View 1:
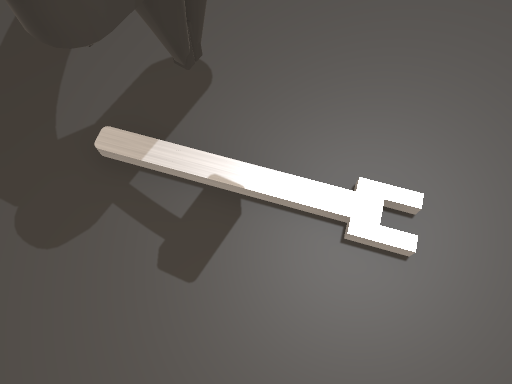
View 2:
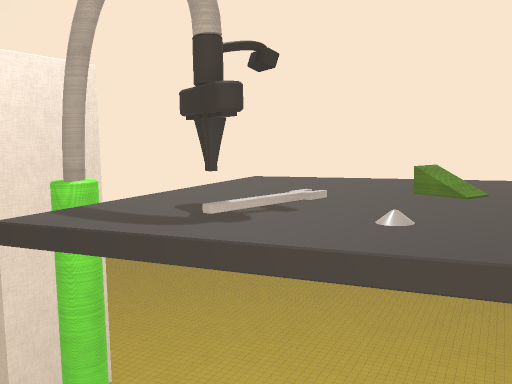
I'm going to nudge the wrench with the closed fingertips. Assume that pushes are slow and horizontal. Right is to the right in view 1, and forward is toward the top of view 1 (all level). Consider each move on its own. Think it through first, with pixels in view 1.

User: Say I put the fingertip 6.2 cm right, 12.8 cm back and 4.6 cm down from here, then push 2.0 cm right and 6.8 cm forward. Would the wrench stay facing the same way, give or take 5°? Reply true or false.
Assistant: Center of mass: (266, 184)
Path: (280, 264) to (306, 170)
Looking along the push, its line passes 2.4 cm right of the center of mass.
Pushing on the right turns it counterclockwise.
Answer: false

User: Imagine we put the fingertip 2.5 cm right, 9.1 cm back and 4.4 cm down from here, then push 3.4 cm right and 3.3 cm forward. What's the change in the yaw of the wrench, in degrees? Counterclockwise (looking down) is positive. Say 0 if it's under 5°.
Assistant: Center of mass: (266, 184)
Path: (225, 209) to (274, 166)
Looking along the push, its line passes 0.6 cm left of the center of mass.
Pushing on the left turns it clockwise.
Answer: -16

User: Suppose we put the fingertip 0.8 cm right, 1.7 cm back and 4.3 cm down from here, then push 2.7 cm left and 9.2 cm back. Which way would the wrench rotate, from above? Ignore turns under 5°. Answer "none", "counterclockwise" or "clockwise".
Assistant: Center of mass: (266, 184)
Path: (205, 116) to (157, 233)
Looking along the push, its line passes 5.9 cm right of the center of mass.
Pushing on the right turns it counterclockwise.
Answer: counterclockwise

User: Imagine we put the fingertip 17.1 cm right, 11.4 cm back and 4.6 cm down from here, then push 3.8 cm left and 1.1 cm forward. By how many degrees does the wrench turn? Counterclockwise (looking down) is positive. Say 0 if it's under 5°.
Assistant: Center of mass: (266, 184)
Path: (445, 243) to (386, 227)
Looking along the push, its line passes 0.7 cm left of the center of mass.
The fingertip meets that side 34° from head-on, so it slides along it, and the force ends up near the center of mass.
Answer: 0
